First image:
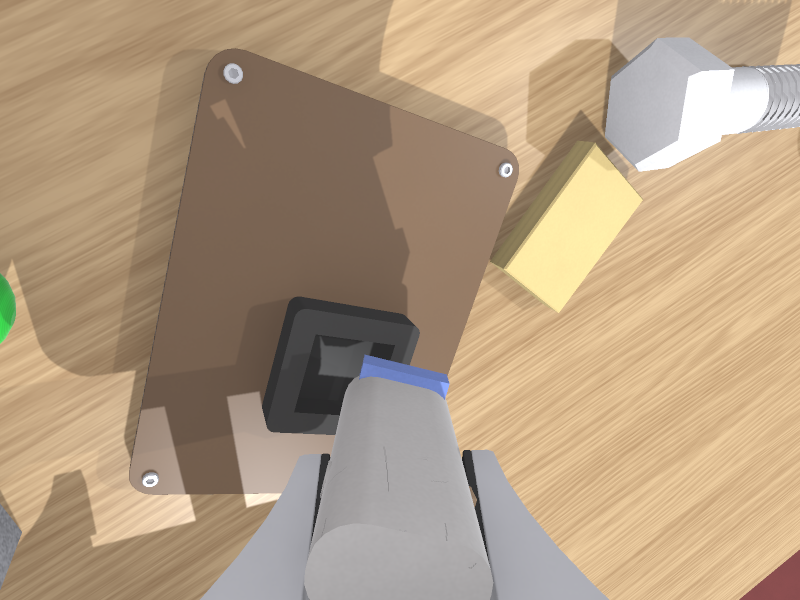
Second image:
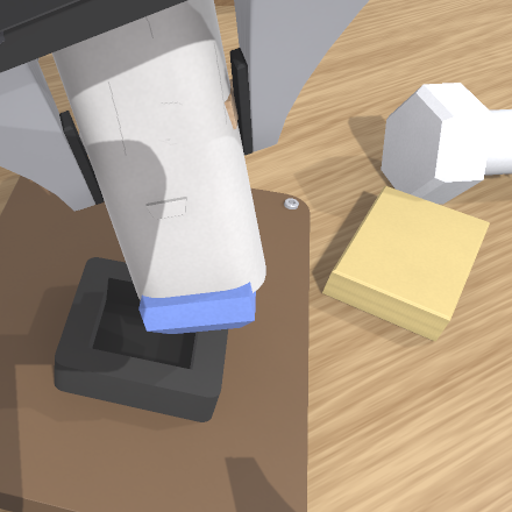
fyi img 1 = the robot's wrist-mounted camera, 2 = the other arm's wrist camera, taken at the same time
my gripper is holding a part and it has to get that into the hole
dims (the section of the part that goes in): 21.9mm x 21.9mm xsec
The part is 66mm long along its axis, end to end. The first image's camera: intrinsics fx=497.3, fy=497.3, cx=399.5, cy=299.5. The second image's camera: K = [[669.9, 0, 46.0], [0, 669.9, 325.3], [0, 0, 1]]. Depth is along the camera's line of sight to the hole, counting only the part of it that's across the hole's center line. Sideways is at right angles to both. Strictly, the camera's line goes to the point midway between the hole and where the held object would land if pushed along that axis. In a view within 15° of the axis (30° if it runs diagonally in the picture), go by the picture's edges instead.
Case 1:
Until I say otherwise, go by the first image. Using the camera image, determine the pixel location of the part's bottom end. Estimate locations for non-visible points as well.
(395, 395)
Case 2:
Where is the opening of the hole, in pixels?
(345, 378)
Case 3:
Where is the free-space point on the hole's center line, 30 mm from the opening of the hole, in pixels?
(382, 443)
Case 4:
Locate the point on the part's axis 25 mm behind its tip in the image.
(396, 440)
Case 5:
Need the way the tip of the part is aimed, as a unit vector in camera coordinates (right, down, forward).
[-0.02, -0.22, 0.98]
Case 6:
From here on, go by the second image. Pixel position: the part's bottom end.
(207, 308)
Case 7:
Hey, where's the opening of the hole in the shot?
(148, 320)
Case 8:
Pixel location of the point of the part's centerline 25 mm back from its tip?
(181, 213)
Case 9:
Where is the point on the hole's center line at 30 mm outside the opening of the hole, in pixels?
(166, 217)
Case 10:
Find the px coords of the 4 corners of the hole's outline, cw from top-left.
(108, 277), (204, 296), (192, 369), (87, 347)
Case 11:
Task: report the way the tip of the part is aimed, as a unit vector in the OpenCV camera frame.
[0.35, 0.72, 0.60]
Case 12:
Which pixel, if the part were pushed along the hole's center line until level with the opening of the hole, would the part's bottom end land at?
(201, 331)
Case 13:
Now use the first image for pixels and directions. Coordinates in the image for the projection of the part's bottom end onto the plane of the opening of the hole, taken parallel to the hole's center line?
(385, 381)
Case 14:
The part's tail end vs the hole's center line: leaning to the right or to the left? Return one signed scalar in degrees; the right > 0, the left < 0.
-14.0
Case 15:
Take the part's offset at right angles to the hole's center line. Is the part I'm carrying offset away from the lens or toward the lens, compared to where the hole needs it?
It's offset away from the lens.
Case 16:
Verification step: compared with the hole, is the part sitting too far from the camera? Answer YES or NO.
YES
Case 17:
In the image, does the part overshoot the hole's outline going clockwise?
No.
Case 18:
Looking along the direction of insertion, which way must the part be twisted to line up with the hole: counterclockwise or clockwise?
clockwise
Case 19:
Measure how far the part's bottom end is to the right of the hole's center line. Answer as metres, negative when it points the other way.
0.0088
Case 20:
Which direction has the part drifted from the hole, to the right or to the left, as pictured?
It has drifted to the right.
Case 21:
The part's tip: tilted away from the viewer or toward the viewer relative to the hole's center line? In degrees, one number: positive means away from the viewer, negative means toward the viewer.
17.9
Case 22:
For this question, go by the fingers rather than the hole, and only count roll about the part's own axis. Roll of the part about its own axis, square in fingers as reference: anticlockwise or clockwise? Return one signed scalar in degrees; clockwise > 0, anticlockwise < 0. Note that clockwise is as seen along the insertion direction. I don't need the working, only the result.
15.7
